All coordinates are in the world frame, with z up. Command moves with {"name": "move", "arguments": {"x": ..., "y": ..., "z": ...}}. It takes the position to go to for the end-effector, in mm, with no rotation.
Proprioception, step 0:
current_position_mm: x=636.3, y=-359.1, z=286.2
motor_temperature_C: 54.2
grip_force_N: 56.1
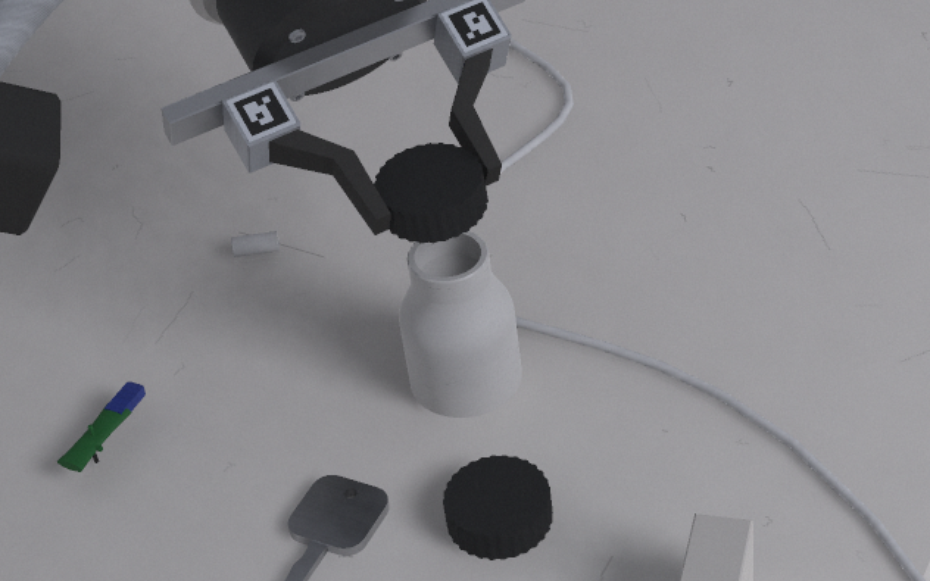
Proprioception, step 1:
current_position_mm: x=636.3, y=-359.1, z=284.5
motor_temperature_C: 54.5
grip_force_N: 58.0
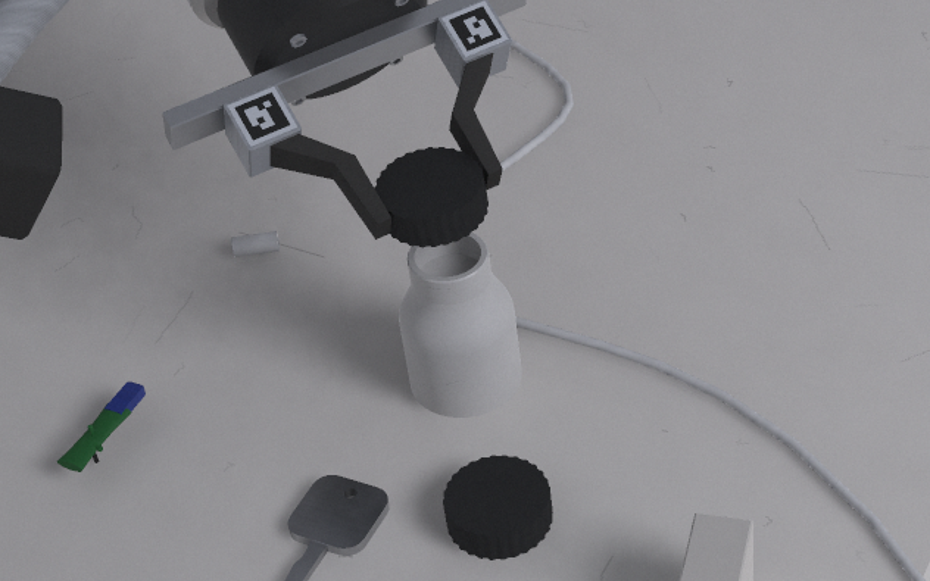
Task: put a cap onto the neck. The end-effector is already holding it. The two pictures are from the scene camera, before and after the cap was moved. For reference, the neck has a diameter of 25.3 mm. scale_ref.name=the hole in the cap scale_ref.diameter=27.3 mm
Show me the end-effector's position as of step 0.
x=636.3, y=-359.1, z=286.2
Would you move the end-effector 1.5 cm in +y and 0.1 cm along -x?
{"name": "move", "arguments": {"x": 635.3, "y": -344.1, "z": 284.5}}
